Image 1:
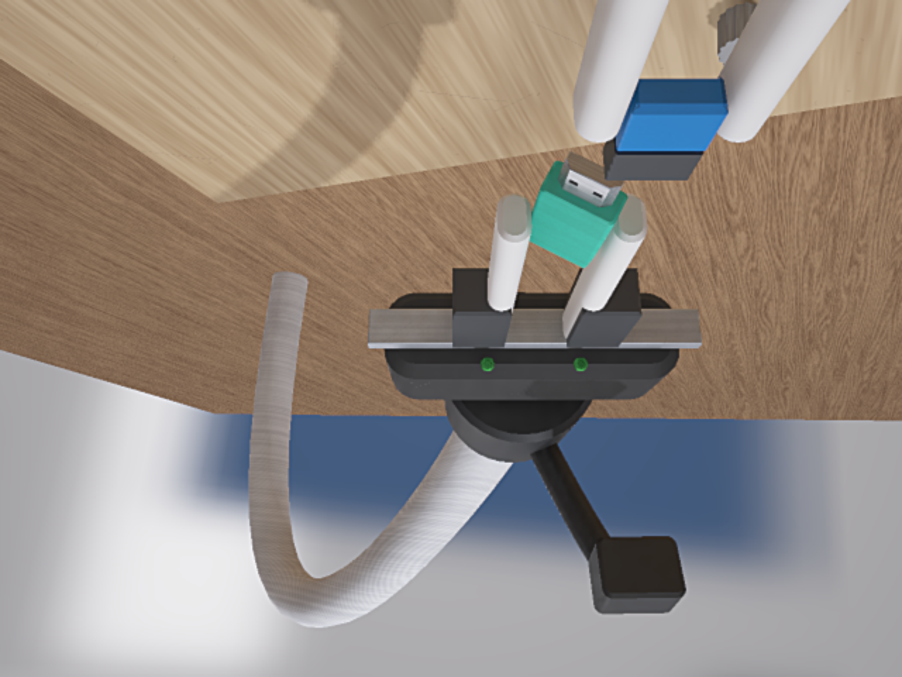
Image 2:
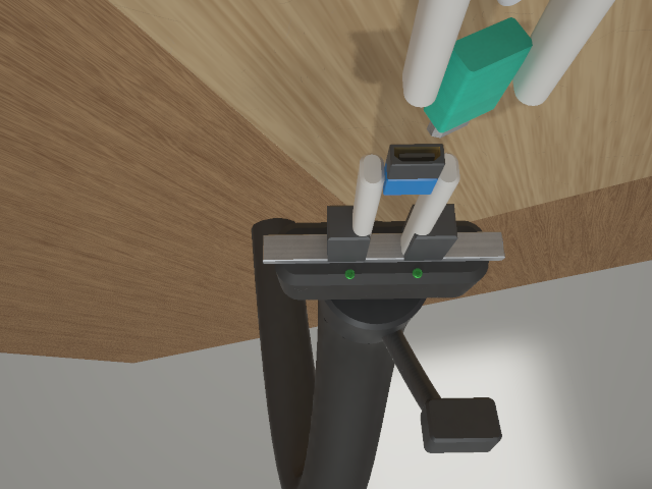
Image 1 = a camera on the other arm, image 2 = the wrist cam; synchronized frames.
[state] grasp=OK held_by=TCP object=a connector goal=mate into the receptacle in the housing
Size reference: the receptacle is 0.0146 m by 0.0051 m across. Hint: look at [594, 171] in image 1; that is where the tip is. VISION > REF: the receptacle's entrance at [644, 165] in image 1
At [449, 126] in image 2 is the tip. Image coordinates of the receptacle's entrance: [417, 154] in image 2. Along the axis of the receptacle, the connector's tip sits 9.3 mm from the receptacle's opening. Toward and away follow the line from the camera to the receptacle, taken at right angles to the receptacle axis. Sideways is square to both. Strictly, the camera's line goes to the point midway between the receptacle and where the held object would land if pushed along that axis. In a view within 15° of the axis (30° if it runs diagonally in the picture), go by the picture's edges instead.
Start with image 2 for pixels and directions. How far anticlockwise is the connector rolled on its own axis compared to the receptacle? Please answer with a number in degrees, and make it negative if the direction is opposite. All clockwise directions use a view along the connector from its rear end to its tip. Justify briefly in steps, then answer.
Across its tip, its midline runs from [445, 120] to [453, 132]
Matched to the receptacle, that would run from [448, 119] to [450, 132]
So it's rolled about 28° anticlockwise
=> 28
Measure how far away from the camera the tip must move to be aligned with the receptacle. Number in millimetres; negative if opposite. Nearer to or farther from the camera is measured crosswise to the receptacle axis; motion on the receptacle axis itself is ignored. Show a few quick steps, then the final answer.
Image 2: tip at [449, 126], receptacle at [417, 154]
Image 1: tip at [594, 171], receptacle at [644, 165]
Let g be the gap along the axis, d the offset away from image 2's camera, and s the offset to the right in image 2
s ≈ 6.0 mm
In image 2 it looks 10.7 mm out along the axis: 0.5 g + 0.86 d - 0.03 s = 10.7
In image 1 it looks 5.3 mm out along the axis: 0.57 g - 0.53 d + 0.63 s = 5.3
Solving: g = 9.4 mm, d = 7.2 mm
=> -7.2
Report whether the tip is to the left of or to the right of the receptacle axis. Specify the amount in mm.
right, 6.0 mm
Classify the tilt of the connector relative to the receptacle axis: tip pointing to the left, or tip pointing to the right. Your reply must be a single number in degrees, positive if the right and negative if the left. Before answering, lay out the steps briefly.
Tip at [449, 126]
30 mm back along its center line: [484, 59]
If it were straight, that would be at [477, 60]
The difference has a component of 5.9 px to the right
At about 4.12 px/mm, that's 5.9 / 4.12 = 1.4 mm
Its rear end leans asin(1.4 / 30) = 3° that way, so its tip points to the left
=> -3
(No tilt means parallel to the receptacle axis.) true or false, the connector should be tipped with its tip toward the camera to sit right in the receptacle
false
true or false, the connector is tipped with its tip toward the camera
true
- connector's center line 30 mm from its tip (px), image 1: [565, 230]
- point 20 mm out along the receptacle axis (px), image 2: [429, 119]
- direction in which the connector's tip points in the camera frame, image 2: [-0.06, 0.33, 0.94]
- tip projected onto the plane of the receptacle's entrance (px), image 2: [442, 141]
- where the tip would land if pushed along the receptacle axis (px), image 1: [602, 147]
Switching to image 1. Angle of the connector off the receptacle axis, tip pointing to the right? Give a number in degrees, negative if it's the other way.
3
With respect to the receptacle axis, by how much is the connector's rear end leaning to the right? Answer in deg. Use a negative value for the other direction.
-3
